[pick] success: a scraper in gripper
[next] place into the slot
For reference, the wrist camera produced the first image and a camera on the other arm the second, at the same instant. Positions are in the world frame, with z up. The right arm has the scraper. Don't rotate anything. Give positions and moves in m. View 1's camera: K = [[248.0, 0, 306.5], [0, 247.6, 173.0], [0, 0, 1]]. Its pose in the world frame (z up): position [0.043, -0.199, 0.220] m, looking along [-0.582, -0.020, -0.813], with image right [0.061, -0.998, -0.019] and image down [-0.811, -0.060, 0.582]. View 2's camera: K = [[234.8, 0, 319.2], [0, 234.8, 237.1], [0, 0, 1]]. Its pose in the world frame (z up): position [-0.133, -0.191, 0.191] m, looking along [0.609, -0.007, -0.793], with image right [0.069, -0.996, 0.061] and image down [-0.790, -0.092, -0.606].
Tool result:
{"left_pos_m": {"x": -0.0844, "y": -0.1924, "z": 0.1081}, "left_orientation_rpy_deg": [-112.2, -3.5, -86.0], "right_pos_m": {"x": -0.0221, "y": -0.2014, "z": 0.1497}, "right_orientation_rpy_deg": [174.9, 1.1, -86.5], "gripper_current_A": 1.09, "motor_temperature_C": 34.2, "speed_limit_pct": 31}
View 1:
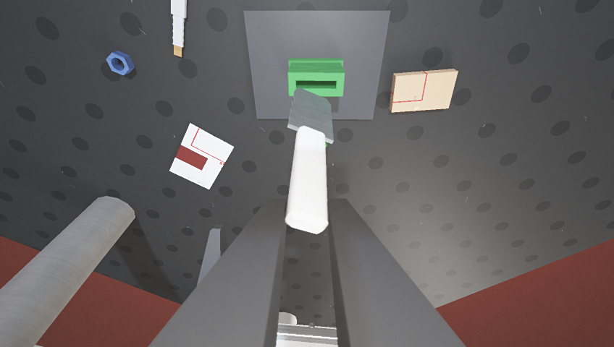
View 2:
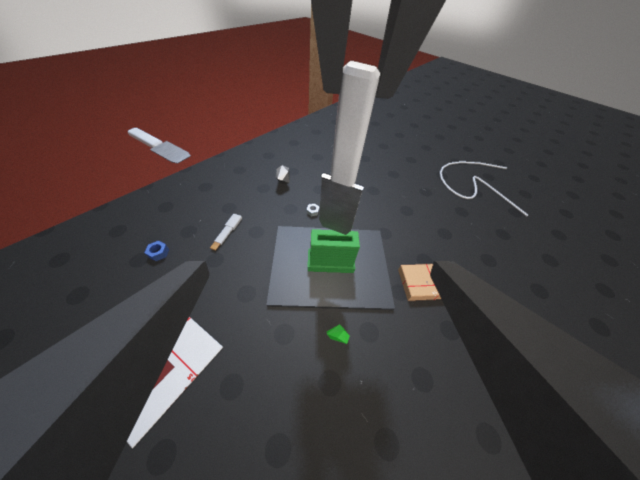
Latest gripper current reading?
1.09 A
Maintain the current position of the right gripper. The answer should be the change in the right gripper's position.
{"x": 0.0000, "y": 0.0000, "z": 0.0000}
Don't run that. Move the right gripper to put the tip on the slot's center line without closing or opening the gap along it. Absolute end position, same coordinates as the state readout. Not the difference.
{"x": -0.0196, "y": -0.2036, "z": 0.1497}
